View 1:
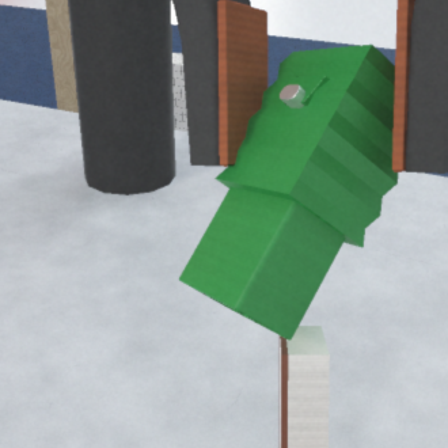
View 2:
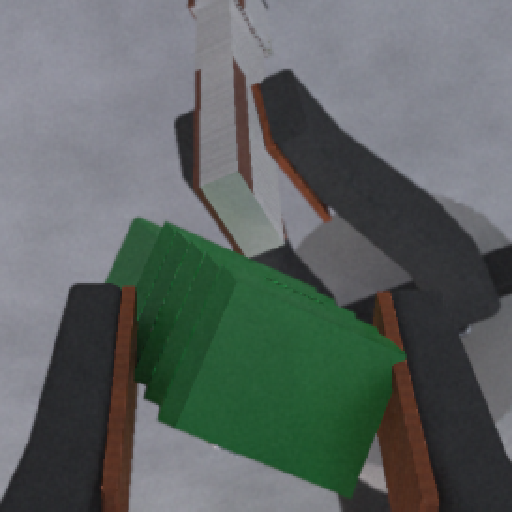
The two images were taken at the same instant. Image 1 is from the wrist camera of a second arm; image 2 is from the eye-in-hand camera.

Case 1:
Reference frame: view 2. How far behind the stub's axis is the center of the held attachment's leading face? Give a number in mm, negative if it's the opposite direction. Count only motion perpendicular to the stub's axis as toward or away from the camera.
8.8

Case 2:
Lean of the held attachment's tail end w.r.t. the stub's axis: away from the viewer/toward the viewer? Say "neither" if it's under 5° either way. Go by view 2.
toward

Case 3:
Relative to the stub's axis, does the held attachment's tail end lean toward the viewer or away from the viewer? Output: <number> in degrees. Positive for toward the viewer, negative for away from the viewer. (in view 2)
28.7

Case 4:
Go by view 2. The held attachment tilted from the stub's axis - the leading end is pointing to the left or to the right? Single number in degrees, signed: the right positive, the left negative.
-17.6

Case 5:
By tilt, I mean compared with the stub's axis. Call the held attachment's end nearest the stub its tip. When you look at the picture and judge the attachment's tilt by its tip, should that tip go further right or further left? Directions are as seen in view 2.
The tip should go further right.

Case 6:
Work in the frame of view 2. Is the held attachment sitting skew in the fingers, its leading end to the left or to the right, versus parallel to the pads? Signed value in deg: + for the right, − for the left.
-17.3

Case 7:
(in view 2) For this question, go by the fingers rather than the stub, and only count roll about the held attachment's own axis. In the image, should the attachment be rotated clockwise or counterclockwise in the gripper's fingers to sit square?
counterclockwise

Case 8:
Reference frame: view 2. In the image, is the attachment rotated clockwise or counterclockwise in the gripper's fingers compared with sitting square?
clockwise

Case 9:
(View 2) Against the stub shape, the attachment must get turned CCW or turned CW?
CW

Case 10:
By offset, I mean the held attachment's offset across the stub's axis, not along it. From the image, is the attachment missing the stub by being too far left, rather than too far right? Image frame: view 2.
Yes

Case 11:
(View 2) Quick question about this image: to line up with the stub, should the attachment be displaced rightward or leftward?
It should be displaced rightward.

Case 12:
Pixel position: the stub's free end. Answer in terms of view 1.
[302, 339]

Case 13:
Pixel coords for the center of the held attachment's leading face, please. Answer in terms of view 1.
[231, 309]

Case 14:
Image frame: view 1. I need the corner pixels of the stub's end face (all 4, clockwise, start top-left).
[278, 326], [321, 326], [329, 354], [281, 354]

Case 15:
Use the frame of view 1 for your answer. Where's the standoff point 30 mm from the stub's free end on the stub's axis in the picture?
[303, 193]

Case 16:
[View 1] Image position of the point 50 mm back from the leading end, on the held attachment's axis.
[347, 98]

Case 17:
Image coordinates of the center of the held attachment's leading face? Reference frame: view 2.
[177, 279]

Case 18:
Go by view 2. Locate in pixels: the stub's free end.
[239, 217]

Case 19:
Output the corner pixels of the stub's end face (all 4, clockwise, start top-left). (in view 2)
[193, 189], [238, 170], [284, 244], [241, 261]

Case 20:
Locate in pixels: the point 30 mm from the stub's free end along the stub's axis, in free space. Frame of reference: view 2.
[245, 343]

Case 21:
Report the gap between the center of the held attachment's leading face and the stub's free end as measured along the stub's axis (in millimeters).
7.1 mm

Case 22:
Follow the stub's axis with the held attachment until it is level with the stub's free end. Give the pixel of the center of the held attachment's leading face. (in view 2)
[178, 253]

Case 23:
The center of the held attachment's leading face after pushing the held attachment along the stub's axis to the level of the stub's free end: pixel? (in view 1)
[232, 343]

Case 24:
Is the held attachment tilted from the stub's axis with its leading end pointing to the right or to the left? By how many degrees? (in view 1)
left, 28.6°

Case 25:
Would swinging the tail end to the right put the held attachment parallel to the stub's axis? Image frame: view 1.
no

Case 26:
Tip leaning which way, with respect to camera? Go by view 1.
Toward the camera.

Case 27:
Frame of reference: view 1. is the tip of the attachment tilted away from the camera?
no
